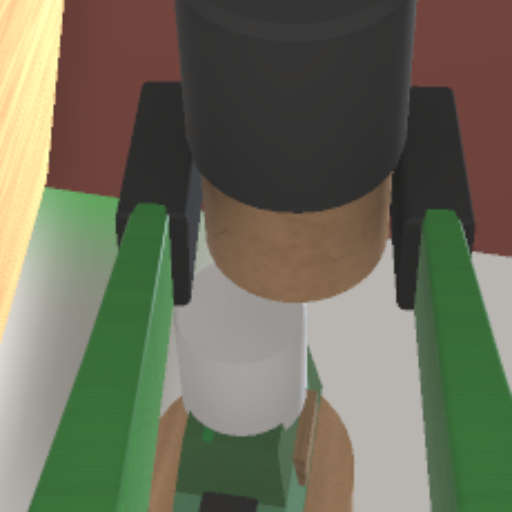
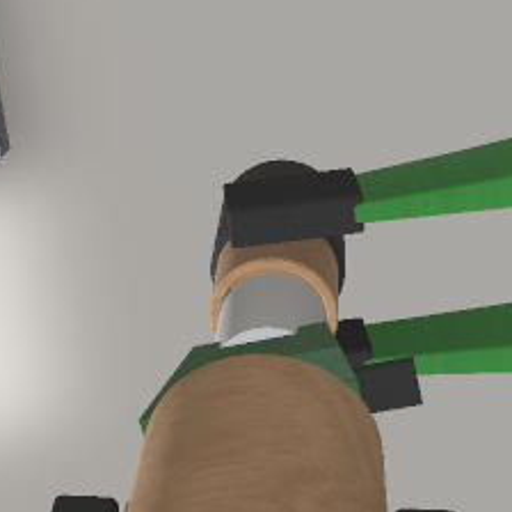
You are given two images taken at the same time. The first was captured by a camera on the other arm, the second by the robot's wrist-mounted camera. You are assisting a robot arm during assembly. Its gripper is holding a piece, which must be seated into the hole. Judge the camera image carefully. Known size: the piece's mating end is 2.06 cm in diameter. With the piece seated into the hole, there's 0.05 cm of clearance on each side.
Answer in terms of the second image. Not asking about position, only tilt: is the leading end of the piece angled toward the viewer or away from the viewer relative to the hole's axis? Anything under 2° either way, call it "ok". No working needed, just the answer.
ok
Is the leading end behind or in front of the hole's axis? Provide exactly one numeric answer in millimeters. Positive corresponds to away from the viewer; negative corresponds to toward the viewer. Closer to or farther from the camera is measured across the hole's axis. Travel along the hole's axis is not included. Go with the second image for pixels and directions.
-9
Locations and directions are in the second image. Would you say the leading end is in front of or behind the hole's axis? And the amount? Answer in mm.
9 mm in front
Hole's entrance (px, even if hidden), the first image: (296, 228)
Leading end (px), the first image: (240, 309)
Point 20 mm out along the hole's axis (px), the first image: (297, 310)
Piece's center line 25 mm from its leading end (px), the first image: (245, 399)
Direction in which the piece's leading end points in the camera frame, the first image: [0.00, -0.78, -0.63]
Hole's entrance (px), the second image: (273, 317)
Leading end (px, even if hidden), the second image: (273, 320)
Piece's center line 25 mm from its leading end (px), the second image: (268, 389)
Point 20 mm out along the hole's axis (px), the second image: (269, 367)
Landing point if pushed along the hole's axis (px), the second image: (276, 278)
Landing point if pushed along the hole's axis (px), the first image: (235, 235)
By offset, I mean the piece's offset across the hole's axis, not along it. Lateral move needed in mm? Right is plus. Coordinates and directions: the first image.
9 mm
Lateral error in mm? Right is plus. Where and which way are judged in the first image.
-9 mm
